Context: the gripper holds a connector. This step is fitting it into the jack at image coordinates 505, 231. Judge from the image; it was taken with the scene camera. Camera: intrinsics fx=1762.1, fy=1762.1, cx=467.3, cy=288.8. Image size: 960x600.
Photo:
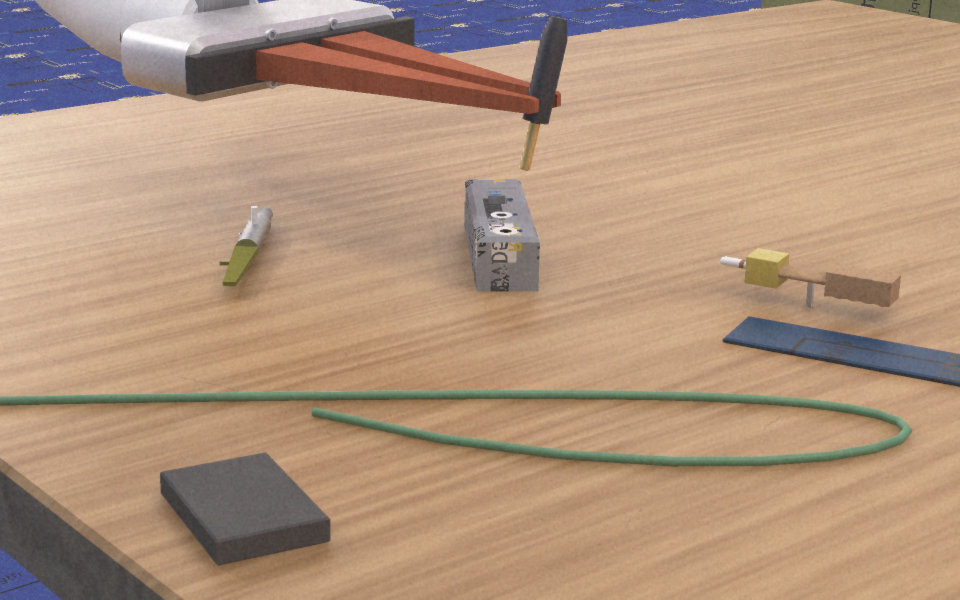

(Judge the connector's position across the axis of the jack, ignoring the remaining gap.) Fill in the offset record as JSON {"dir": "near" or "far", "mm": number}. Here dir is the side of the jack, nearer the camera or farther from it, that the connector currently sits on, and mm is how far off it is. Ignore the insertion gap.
{"dir": "near", "mm": 3.8}
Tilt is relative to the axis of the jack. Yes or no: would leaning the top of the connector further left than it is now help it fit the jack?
yes
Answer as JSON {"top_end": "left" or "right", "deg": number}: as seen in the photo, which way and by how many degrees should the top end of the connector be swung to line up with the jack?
{"top_end": "left", "deg": 11}
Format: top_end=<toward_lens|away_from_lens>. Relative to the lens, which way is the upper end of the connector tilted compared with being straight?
top_end=away_from_lens
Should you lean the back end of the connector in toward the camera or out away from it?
toward
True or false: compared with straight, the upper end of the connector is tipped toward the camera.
False
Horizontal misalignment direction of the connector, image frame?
right
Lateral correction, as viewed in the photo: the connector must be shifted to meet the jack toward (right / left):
Left
